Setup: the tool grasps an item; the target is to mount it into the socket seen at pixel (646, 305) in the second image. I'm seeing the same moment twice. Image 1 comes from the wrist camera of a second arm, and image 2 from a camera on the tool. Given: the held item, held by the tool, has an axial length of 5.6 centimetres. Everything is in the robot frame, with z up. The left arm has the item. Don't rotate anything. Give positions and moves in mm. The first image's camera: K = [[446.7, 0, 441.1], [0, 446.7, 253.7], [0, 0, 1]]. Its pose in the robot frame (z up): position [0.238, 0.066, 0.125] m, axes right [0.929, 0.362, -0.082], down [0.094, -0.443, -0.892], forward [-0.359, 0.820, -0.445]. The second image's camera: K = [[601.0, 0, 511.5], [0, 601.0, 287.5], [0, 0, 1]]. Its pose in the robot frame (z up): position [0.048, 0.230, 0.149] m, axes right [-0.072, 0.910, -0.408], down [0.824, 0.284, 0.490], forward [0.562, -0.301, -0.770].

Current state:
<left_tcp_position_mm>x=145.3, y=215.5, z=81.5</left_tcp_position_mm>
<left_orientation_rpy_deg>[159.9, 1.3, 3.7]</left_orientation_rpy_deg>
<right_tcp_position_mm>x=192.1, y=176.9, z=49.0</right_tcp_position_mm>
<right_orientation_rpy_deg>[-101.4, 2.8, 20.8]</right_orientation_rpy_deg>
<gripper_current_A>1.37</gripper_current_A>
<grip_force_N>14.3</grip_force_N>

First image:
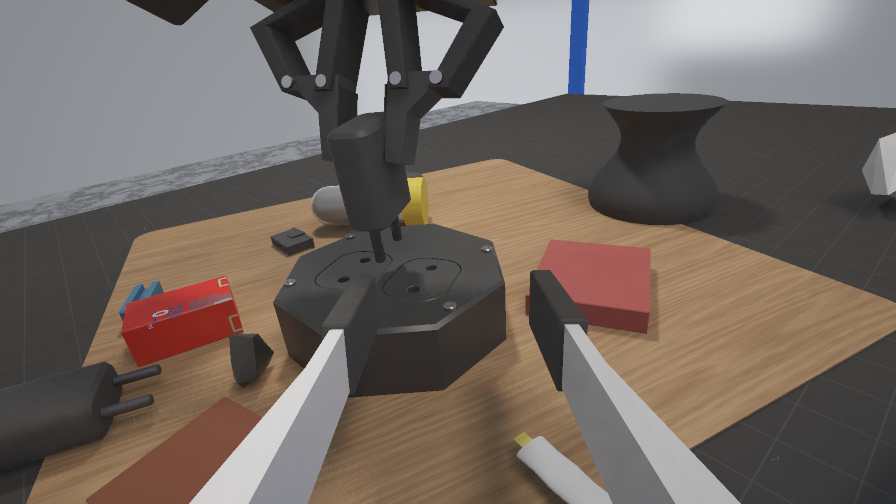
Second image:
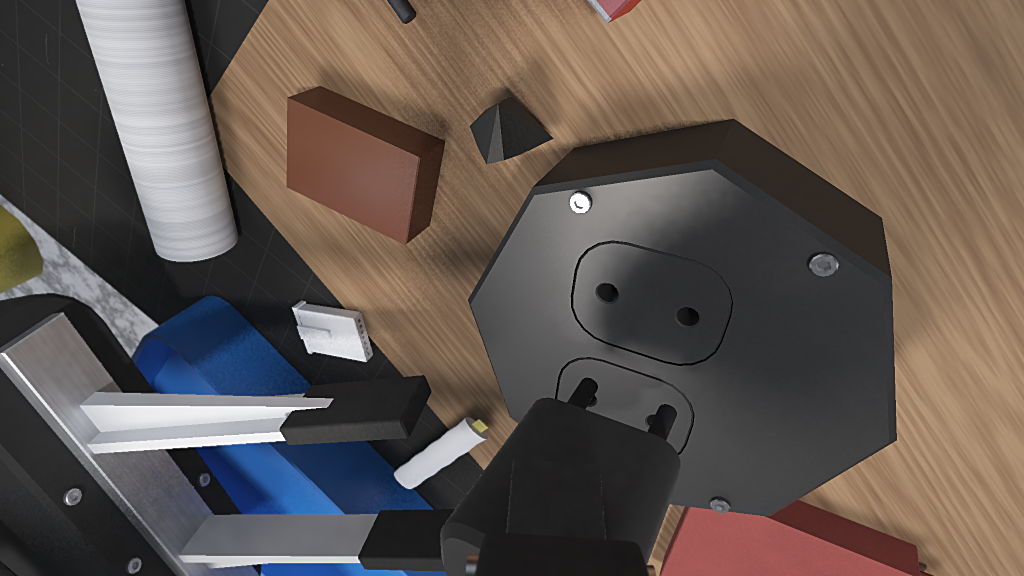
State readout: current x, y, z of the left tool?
x=145.3, y=215.5, z=81.5
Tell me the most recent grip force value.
14.3 N
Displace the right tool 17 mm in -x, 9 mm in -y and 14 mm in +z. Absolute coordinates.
x=175.1, y=167.9, z=63.0
